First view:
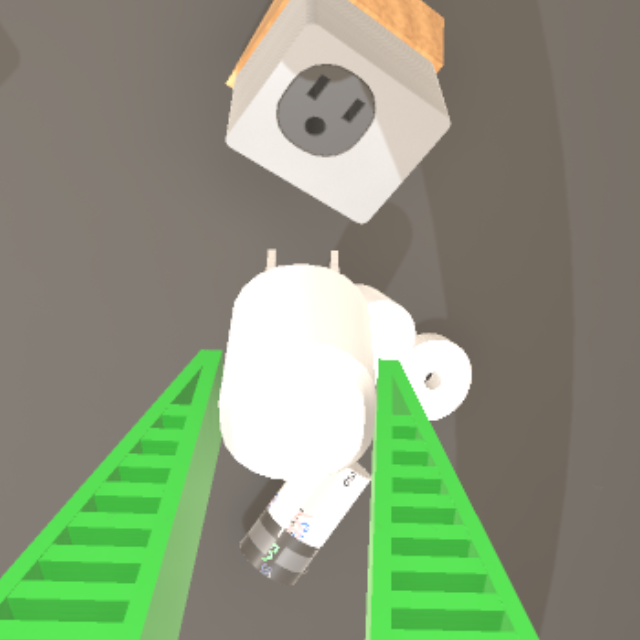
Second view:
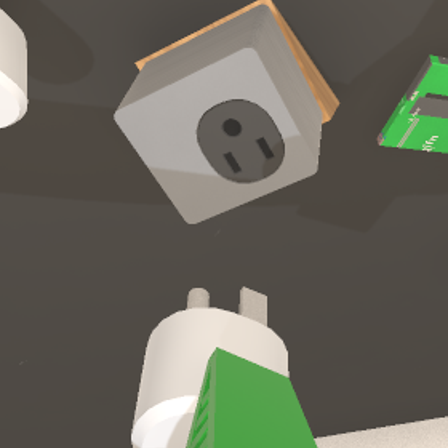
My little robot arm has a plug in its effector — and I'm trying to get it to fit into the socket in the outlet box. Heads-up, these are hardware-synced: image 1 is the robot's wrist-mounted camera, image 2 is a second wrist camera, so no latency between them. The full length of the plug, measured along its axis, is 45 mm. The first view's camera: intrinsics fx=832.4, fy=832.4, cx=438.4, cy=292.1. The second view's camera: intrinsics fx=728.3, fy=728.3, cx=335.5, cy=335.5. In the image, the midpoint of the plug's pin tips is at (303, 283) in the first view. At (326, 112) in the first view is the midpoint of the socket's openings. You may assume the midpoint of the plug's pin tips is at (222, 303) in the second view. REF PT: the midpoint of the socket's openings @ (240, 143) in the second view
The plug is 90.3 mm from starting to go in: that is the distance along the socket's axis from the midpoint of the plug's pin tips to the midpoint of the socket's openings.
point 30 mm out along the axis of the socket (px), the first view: (328, 161)
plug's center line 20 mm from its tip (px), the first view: (301, 338)
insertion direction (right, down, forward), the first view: [-0.13, -0.62, 0.78]
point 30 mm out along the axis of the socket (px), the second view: (228, 188)
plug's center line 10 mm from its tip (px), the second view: (220, 331)
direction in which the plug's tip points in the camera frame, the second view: [-0.07, -0.68, 0.73]
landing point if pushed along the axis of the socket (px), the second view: (262, 133)
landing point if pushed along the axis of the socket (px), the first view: (303, 97)

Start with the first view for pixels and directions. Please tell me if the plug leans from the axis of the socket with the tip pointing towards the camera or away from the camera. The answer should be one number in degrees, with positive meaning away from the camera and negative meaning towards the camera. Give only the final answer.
6

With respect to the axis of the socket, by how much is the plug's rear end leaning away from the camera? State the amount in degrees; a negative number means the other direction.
-6

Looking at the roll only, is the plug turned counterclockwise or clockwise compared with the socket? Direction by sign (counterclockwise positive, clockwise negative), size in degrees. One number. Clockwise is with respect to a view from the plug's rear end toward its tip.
34

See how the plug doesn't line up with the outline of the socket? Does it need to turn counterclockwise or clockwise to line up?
clockwise

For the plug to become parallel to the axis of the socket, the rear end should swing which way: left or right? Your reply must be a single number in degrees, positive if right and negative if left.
1

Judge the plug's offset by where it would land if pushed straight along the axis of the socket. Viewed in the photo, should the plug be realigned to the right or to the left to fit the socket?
Right

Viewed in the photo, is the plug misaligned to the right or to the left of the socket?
Left

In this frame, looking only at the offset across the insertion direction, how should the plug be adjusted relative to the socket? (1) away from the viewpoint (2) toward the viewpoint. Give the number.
1
